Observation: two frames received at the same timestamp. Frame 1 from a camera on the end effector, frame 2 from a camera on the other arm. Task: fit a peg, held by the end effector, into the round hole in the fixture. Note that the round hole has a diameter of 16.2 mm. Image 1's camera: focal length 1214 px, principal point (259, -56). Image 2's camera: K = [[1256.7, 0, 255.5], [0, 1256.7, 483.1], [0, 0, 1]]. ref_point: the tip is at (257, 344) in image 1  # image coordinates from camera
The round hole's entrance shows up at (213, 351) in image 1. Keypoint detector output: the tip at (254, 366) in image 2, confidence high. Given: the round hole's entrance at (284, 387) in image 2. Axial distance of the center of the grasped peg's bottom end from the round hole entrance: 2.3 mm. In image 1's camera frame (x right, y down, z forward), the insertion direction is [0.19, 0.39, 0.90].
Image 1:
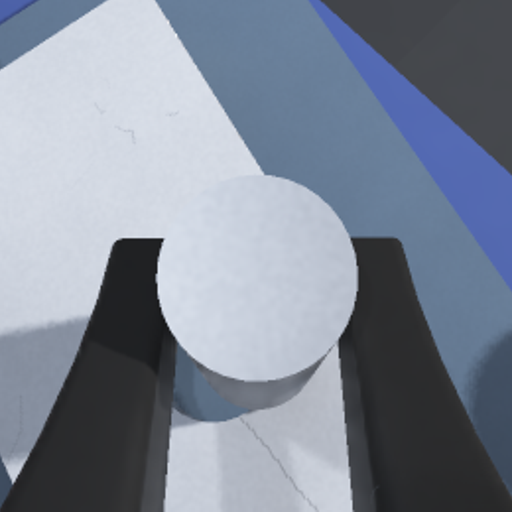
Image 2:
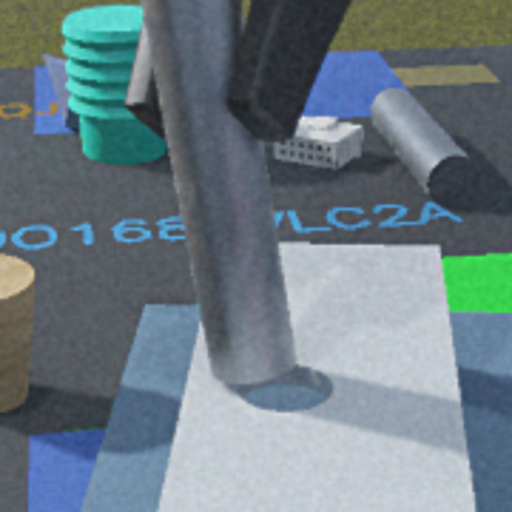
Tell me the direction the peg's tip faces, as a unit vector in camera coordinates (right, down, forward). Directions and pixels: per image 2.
[0.16, 0.88, 0.45]
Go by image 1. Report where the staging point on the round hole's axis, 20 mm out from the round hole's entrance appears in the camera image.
(171, 334)
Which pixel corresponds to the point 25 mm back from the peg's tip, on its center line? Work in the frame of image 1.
(257, 324)
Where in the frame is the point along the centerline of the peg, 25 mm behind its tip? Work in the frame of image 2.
(228, 219)
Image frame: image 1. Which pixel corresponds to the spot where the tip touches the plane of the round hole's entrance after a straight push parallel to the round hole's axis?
(261, 346)
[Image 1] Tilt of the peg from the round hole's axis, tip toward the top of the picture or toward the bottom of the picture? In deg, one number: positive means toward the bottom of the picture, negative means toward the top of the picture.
-1
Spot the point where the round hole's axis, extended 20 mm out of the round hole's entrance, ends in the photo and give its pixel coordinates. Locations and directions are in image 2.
(285, 275)
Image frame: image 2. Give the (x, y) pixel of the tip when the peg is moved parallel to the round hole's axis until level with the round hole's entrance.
(254, 378)
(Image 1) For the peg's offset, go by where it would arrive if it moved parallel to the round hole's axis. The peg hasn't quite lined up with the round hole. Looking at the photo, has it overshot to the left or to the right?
It has overshot to the right.
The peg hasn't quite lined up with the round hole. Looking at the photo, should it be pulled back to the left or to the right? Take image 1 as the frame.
It should be pulled back to the left.
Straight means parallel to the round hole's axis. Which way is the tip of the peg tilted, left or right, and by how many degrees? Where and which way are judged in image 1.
Left, 11 degrees
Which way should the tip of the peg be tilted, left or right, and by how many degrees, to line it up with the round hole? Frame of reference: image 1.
Right, 11 degrees
